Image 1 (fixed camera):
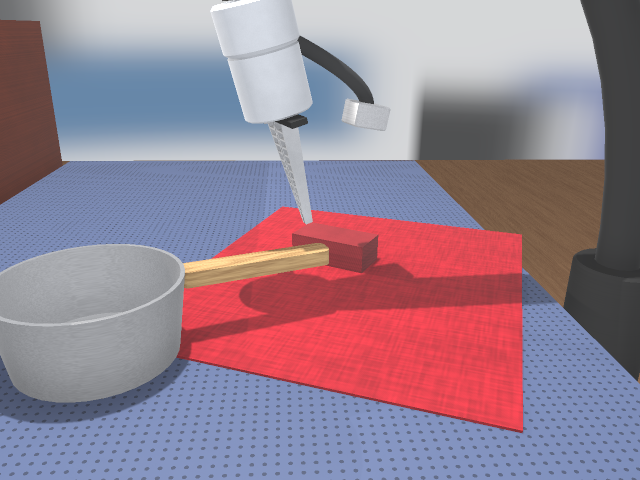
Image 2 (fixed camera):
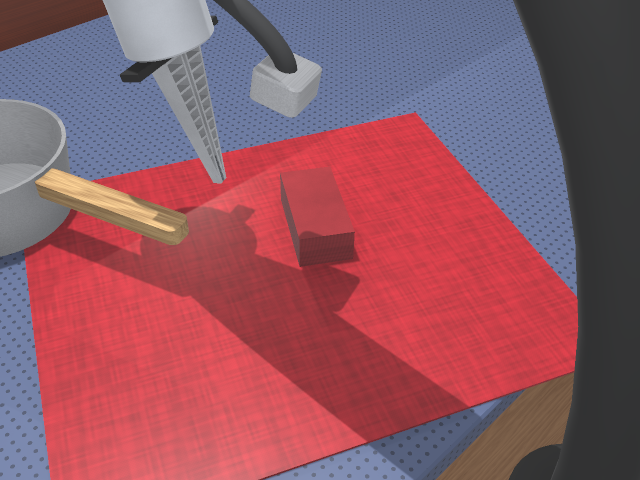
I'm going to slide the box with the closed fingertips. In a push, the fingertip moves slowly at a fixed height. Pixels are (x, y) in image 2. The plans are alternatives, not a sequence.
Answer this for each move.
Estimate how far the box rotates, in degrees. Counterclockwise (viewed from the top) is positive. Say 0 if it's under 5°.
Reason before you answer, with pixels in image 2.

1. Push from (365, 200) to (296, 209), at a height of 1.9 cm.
Center of mass: (315, 214)
Looking along the push, its line passes 0.6 cm right of the center of mass.
Pushing on the right turns it counterclockwise.
Answer: 38

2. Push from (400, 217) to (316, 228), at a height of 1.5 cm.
Center of mass: (315, 214)
Looking along the push, its line passes 1.7 cm left of the center of mass.
Pushing on the left turns it clockwise.
Answer: -34
